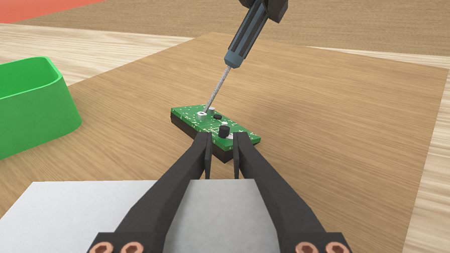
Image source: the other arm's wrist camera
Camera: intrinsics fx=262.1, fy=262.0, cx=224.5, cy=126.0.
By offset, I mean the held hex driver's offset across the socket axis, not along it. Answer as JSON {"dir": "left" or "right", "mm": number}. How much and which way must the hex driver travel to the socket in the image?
{"dir": "left", "mm": 1.7}

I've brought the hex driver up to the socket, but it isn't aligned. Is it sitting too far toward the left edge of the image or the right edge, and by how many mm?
The right edge, 1.7 mm

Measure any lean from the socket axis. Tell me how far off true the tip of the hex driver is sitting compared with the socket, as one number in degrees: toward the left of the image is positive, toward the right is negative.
20°

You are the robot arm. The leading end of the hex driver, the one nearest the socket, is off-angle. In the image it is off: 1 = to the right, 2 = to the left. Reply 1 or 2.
2

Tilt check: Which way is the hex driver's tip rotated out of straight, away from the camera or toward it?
The tip is rotated 9° toward the camera.

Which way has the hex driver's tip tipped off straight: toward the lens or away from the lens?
Toward the lens, by 9°.
